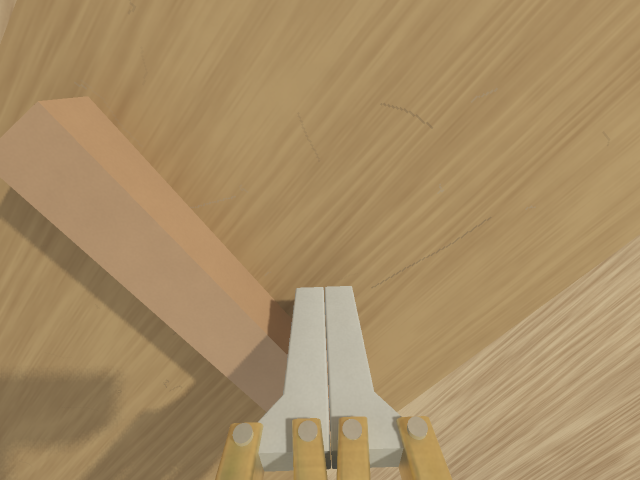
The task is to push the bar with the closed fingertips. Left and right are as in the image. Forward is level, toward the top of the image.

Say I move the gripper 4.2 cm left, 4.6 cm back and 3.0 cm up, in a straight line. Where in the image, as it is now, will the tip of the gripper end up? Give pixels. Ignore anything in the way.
(202, 459)

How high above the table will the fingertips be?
4.2 cm

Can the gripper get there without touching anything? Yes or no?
No

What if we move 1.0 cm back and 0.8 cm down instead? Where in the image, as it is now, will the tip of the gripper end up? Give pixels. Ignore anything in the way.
(323, 305)

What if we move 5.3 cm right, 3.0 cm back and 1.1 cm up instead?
(466, 378)

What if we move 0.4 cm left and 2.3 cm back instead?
(314, 346)
